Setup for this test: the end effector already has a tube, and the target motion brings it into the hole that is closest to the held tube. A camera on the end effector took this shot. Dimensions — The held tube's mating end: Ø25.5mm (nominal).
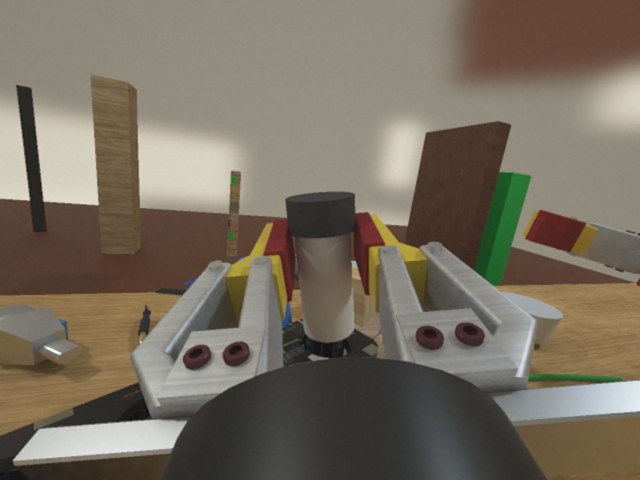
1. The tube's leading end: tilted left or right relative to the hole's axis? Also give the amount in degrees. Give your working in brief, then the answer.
Leading end at (329, 327)
50 mm back along its center line: (322, 233)
If it were straight, that would be at (342, 232)
The difference has a component of 19.7 px left
At about 2.17 px/mm, that's 19.7 / 2.17 = 9.1 mm
Its rear end leans asin(9.1 / 50) = 10° that way, so its leading end points right
Answer: 10 degrees right
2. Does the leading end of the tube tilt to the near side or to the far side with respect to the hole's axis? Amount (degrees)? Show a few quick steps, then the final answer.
If it were straight, the tube would be seen about 60° from end-on
It's seen about 56° from end-on
Its rear end leans 60 - 56 = 4° to the near side, so its leading end points to the far side
Answer: 4 degrees to the far side
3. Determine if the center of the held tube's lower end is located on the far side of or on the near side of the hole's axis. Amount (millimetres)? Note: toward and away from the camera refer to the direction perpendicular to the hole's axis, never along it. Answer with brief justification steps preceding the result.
Leading end at (329, 327), hole at (326, 340)
Gap along the axis ≈ 11.9 mm
Pushed straight in, it lands at (326, 348)
Its miss has a component of 8.1 px to the near side
Scale that way ≈ 1.1 px/mm
Offset = 8.1 / 1.1 = 7.4 mm
Answer: 7.4 mm to the near side
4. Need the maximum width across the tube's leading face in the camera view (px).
45
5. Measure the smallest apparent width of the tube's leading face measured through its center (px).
27
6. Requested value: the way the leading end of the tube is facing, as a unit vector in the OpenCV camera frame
[0.07, 0.96, 0.28]
